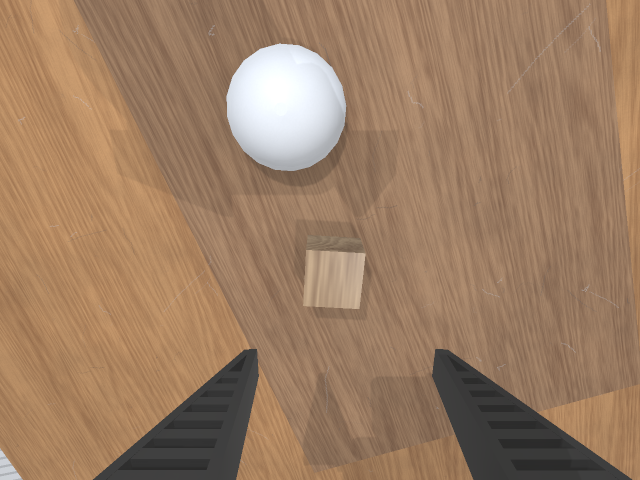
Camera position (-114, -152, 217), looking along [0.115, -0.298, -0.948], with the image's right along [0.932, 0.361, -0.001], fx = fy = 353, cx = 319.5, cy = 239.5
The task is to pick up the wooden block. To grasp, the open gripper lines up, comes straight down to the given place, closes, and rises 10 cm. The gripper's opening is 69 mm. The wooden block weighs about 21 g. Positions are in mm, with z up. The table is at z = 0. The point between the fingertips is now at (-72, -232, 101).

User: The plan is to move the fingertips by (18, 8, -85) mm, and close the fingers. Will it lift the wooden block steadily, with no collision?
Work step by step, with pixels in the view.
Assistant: Open fingertips: (312, 273) and (424, 273)
Their height above the table: 17 mm
Way in: a finger hits the wooden block at (312, 271).
Answer: No

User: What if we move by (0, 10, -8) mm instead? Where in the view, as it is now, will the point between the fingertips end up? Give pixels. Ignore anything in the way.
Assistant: (353, 330)

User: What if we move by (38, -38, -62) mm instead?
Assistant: (372, 363)

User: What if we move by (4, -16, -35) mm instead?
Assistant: (335, 343)

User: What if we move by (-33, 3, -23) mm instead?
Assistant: (275, 301)
